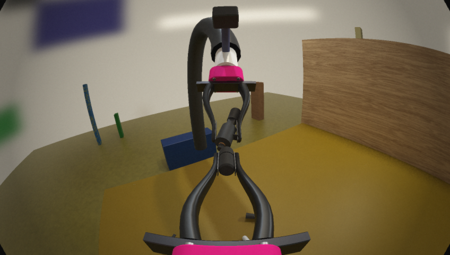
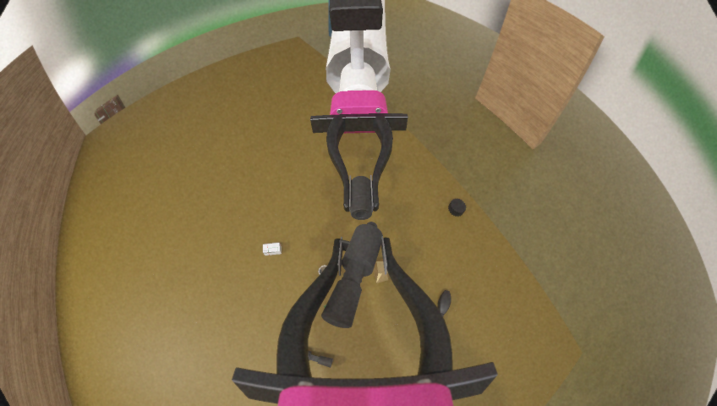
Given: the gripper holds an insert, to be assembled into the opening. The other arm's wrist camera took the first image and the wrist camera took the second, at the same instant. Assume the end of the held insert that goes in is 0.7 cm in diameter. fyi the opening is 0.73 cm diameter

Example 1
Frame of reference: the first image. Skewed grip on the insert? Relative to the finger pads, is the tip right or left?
left

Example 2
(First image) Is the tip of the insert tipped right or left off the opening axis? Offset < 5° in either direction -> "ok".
left

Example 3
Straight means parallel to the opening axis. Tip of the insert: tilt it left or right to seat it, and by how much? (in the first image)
Right by 16°

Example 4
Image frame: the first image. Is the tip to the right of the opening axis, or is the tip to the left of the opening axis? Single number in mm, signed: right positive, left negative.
-7

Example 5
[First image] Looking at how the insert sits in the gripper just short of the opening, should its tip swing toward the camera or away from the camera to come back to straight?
Its tip should swing 18° toward the camera.

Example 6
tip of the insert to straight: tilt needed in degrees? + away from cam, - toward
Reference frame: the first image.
-18°

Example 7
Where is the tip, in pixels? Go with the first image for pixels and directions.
(220, 149)

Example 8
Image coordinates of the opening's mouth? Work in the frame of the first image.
(226, 152)

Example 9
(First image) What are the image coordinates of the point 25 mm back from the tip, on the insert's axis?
(226, 133)

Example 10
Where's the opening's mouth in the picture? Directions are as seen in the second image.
(361, 214)

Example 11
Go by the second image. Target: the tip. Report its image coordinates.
(372, 225)

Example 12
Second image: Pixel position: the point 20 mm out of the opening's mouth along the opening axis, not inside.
(362, 242)

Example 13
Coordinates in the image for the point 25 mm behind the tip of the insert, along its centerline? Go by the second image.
(361, 254)

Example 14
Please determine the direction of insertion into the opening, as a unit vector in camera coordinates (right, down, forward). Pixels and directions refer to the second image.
[-0.01, -0.82, 0.57]

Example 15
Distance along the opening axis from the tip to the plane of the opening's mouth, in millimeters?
7 mm

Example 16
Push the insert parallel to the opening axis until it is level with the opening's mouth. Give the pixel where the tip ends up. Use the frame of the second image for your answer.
(371, 215)

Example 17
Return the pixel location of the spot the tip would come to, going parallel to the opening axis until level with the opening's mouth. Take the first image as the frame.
(219, 153)
